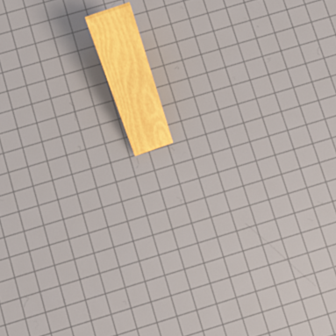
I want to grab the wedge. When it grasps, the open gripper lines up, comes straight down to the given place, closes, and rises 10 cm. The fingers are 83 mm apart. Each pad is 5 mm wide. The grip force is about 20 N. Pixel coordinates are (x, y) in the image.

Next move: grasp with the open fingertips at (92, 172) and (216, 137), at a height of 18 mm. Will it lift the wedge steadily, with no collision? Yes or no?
No
